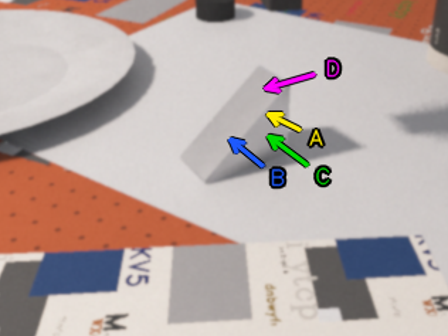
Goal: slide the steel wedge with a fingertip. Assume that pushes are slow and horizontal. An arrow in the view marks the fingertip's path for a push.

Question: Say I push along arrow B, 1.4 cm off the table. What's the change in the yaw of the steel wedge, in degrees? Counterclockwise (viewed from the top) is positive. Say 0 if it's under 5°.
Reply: -37
